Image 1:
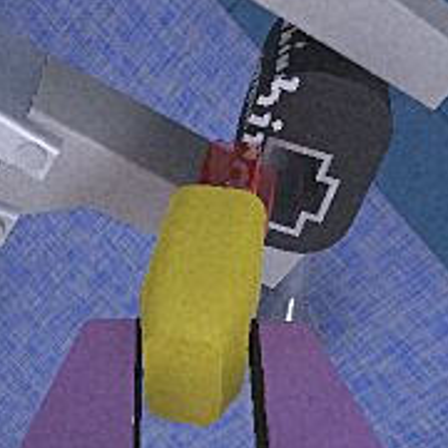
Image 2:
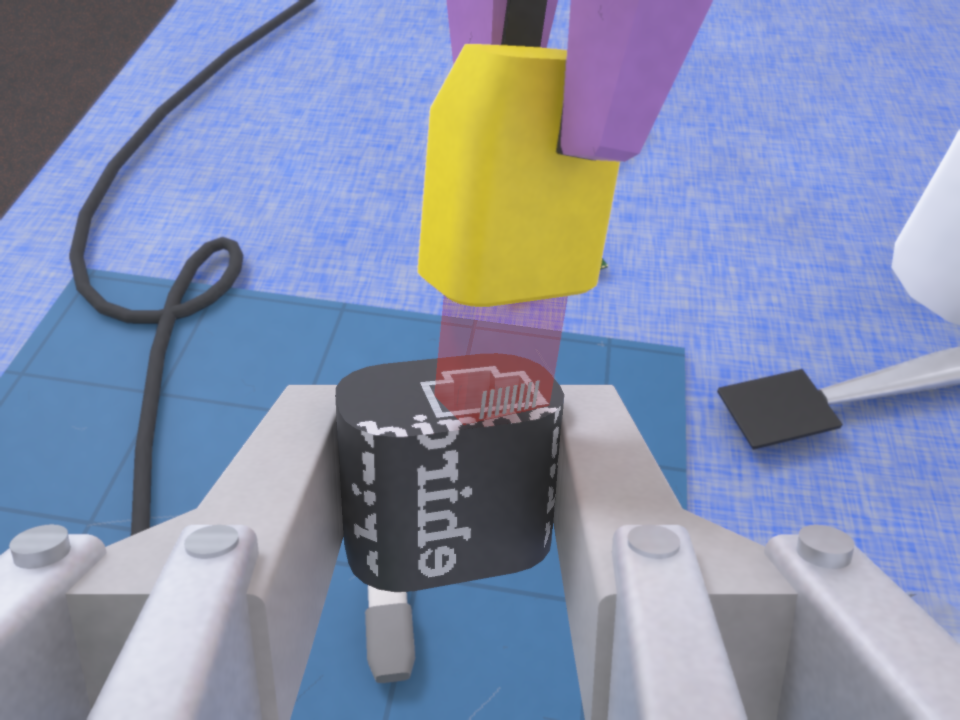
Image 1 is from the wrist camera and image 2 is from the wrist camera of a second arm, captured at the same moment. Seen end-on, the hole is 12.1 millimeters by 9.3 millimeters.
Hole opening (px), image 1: (284, 187)
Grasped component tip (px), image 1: (234, 176)
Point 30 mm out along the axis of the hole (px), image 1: (270, 327)
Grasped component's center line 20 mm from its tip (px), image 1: (210, 271)
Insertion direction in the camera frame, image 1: [0.17, -0.60, 0.78]
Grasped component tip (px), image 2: (491, 402)
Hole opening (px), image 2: (482, 393)
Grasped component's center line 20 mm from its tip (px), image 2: (513, 236)
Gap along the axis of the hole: 2.8 mm
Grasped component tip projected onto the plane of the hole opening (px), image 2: (490, 423)
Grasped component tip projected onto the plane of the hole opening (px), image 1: (236, 165)

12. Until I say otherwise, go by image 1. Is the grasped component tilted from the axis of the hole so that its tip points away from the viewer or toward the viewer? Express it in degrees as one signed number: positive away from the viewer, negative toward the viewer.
-3.9

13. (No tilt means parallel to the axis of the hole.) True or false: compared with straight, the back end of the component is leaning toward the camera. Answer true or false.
false

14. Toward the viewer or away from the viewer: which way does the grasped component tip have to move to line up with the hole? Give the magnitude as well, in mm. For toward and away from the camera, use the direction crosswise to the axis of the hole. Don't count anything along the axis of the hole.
2.5 mm away

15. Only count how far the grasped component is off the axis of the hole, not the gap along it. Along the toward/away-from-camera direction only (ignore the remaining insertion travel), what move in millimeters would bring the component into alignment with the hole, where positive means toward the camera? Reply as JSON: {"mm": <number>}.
{"mm": -2.5}

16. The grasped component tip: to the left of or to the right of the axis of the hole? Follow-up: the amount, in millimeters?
6.9 mm left

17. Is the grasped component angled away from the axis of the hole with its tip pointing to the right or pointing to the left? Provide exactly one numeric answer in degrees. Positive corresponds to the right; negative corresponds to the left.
+2.4

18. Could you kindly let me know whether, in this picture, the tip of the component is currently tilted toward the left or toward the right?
The tip is tilted toward the right.

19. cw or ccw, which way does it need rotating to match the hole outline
cw

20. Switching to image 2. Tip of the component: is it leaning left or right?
Left.
